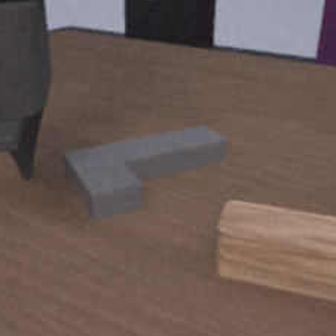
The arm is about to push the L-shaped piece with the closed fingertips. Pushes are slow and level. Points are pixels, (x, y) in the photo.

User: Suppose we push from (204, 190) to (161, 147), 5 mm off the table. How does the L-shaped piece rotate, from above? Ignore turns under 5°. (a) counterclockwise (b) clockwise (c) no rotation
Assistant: a
